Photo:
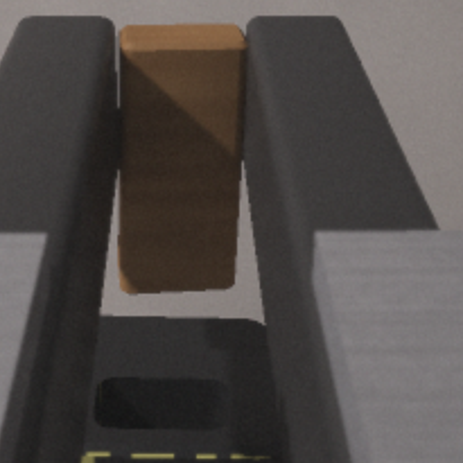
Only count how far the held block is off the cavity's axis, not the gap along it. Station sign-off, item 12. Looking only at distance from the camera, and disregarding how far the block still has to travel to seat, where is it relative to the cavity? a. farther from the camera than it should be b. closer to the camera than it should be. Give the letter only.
a

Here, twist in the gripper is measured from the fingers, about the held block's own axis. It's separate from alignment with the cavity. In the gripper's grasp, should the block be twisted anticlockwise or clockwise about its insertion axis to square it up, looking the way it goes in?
Clockwise

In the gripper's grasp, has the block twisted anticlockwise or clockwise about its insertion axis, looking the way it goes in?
Anticlockwise

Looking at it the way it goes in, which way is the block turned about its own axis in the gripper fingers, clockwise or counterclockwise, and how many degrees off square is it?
7° counterclockwise

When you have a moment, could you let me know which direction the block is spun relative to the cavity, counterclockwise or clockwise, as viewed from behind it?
Counterclockwise

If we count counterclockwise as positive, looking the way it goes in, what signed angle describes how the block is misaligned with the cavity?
7°

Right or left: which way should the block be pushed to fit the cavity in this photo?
It should be pushed to the left.
